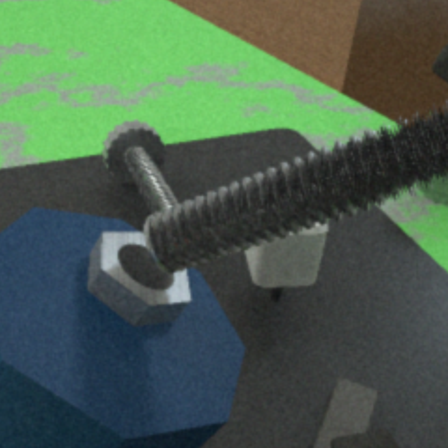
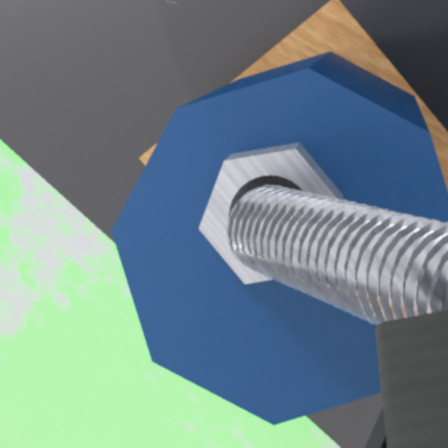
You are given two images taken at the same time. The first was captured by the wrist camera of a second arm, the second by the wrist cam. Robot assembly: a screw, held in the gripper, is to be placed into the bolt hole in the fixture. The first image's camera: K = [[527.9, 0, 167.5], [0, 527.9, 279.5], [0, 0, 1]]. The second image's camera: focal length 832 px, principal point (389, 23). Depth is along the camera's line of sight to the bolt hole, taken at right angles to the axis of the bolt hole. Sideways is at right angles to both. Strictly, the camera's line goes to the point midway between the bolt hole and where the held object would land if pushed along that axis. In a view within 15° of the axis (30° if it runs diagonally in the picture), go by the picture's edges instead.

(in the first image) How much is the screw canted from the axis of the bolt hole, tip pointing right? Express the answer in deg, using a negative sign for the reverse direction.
-31

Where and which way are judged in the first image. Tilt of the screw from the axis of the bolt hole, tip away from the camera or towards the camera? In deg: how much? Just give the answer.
4° away
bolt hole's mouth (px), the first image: (146, 266)
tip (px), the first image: (161, 244)
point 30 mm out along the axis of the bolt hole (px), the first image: (209, 173)
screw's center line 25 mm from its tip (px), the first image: (253, 211)
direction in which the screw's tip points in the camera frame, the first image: [-0.83, 0.26, 0.49]
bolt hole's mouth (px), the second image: (270, 216)
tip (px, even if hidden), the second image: (264, 226)
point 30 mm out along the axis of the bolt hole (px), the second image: (245, 261)
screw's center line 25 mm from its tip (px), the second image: (324, 246)
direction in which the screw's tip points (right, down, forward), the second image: [-0.52, 0.08, 0.85]
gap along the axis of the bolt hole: 7.8 mm
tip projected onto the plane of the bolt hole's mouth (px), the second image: (270, 216)
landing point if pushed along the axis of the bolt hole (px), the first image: (146, 266)
